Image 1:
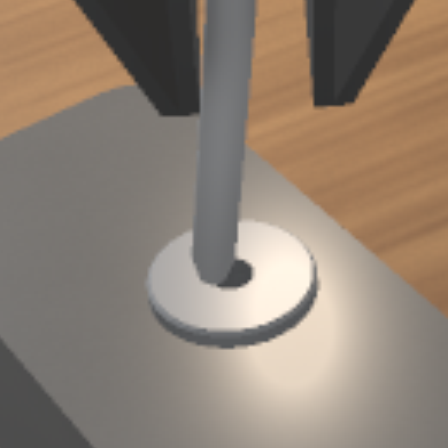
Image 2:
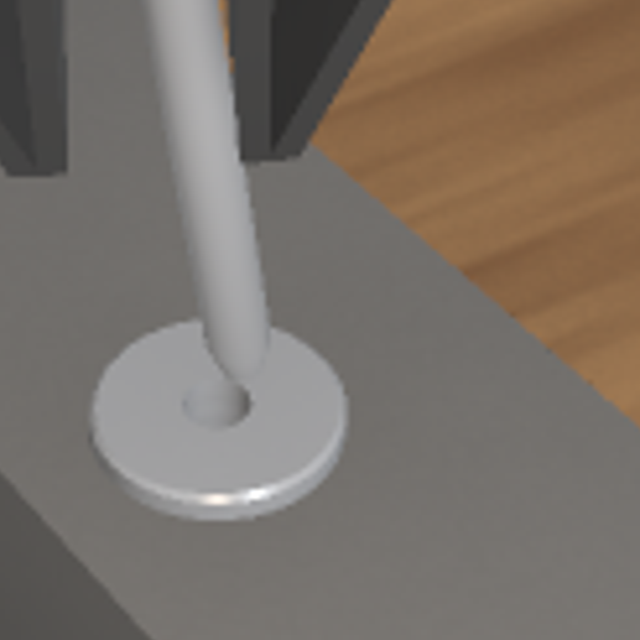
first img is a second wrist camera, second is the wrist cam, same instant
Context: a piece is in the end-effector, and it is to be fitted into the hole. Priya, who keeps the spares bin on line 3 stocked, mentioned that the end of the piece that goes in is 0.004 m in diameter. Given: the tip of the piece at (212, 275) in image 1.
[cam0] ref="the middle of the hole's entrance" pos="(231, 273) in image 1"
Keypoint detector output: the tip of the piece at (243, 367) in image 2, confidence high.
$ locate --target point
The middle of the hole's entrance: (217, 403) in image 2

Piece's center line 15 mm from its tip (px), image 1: (221, 146)
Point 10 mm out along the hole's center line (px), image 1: (223, 190)
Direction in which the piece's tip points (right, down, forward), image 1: [-0.04, 0.63, 0.78]
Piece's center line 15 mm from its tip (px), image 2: (209, 176)
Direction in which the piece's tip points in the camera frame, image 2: [0.18, 0.60, 0.78]
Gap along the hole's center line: 1.4 mm
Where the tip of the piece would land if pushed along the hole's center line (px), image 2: (243, 384)
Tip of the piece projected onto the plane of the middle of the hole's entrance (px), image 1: (213, 286)
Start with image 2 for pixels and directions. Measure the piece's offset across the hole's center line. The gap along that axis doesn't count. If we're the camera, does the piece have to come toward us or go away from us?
toward us
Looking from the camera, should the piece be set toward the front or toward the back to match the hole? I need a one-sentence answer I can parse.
It should be set toward the front.
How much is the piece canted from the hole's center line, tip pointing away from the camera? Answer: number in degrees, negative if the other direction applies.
-0.7
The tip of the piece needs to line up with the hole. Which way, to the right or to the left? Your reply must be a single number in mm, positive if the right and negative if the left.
-1.6
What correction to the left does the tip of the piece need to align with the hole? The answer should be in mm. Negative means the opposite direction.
1.6
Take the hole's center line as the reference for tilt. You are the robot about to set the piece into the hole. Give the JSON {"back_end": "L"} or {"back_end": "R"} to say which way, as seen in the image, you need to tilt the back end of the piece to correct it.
{"back_end": "R"}
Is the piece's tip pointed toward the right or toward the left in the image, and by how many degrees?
Toward the right, 7.7°
